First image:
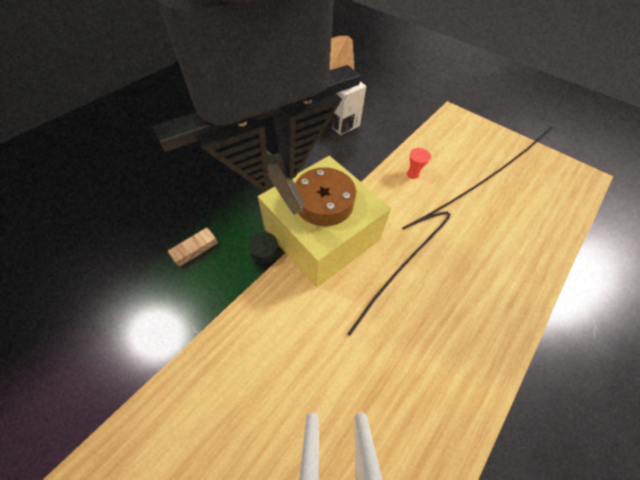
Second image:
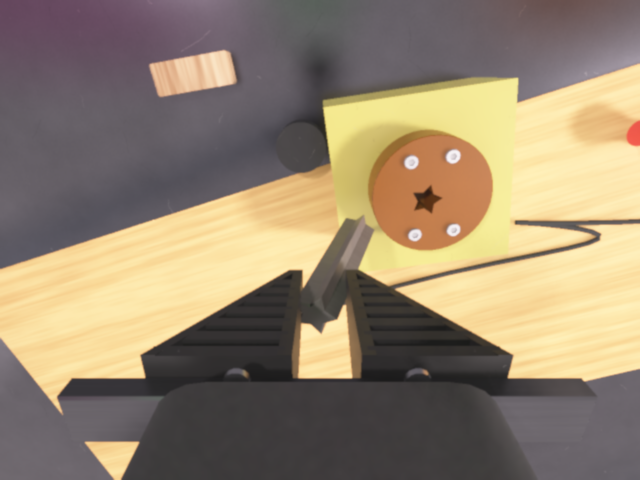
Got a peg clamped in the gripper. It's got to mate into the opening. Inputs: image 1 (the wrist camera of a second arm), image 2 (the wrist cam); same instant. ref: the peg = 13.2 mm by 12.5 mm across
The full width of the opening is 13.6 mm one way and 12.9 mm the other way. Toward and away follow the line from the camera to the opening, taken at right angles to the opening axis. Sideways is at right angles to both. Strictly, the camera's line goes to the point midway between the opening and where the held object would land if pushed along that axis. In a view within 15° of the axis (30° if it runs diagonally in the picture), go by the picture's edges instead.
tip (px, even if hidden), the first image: (297, 207)
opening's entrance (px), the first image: (323, 191)
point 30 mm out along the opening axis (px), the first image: (325, 164)
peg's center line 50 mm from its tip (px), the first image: (276, 171)
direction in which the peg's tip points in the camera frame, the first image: [0.19, 0.35, 0.92]
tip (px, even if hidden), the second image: (358, 227)
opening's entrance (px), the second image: (426, 200)
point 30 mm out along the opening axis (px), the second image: (447, 224)
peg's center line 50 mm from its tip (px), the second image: (326, 291)
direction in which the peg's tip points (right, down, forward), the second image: [0.29, -0.43, 0.85]
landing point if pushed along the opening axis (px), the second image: (357, 220)
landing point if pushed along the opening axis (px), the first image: (297, 214)
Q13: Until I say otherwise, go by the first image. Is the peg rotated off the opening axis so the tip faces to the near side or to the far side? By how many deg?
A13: far side, 11.8°
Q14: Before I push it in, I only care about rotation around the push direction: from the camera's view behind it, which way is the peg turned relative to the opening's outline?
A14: Clockwise
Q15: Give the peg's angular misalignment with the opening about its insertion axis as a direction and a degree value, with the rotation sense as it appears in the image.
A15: clockwise 8.2 deg
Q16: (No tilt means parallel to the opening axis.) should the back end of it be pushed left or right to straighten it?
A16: right
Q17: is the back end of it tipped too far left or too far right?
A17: left
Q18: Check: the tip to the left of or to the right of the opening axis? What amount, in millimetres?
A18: left, 20.9 mm
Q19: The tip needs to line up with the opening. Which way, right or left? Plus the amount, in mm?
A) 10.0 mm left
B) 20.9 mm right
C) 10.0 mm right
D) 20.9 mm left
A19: B
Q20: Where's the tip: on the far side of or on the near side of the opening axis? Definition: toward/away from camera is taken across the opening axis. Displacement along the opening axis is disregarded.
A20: near side
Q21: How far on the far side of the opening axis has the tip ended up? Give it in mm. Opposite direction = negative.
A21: -23.6
